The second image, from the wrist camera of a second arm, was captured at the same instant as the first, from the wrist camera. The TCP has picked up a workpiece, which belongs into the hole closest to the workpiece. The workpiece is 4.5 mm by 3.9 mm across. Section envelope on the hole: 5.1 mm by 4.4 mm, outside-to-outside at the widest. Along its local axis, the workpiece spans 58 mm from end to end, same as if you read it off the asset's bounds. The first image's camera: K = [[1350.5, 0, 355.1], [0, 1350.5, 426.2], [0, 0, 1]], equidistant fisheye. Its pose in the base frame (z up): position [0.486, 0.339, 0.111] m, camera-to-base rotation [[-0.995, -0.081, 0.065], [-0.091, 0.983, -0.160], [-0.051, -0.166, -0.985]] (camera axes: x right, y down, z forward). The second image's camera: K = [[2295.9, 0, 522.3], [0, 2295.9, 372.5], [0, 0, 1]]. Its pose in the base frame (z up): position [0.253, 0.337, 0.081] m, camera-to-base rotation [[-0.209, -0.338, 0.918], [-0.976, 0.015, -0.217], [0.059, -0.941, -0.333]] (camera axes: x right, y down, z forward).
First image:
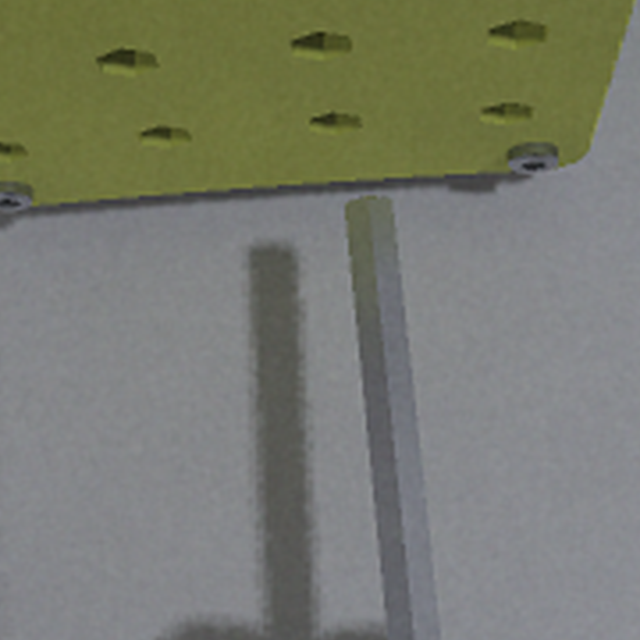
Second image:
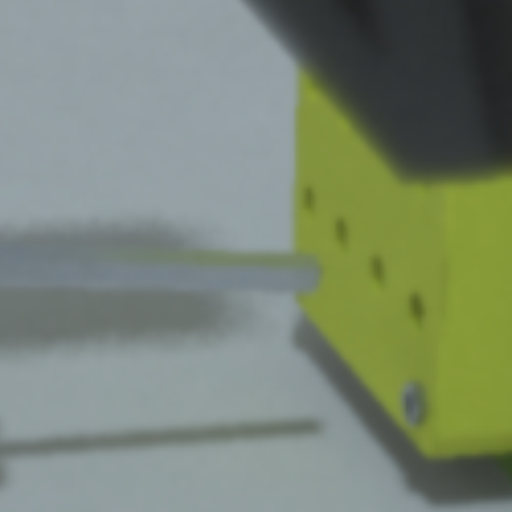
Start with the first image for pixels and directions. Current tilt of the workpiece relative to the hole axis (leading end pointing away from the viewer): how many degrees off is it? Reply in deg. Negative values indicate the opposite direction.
5
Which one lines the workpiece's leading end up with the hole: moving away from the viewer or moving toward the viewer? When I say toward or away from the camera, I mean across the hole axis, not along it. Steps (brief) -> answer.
The first image: leading end at (368, 205), hole at (334, 124)
The second image: leading end at (315, 273), hole at (376, 273)
Let g be the gap along the axis, d the offset away from the first image's camera, and s the offset to the right in the first image
s ≈ 2.4 mm
In the first image it looks 6.8 mm out along the axis: 0.92 g + 0.38 d = 6.8
In the second image it looks -0.3 mm across the axis (down is positive): 0.94 d + 0.34 s = -0.3
Solving: g = 7.9 mm, d = -1.2 mm
Final answer: away
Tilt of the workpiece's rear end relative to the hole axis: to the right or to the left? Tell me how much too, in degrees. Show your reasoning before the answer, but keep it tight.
Leading end at (368, 205)
30 mm back along its center line: (407, 568)
If it were straight, that would be at (388, 573)
The difference has a component of 18.2 px to the right
At about 13.05 px/mm, that's 18.2 / 13.05 = 1.4 mm
Its rear end leans asin(1.4 / 30) = 3° that way, so its leading end points to the left
Final answer: right, 3 deg
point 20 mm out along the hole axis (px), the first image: (346, 354)
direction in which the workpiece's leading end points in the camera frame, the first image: [-0.09, -0.96, 0.26]
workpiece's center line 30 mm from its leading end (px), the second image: (44, 266)
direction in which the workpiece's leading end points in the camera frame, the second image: [0.91, 0.01, 0.42]
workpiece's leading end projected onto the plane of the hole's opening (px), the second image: (383, 270)
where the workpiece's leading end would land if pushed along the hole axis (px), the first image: (363, 116)
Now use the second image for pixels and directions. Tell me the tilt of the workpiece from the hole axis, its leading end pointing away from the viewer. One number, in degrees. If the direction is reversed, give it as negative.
4
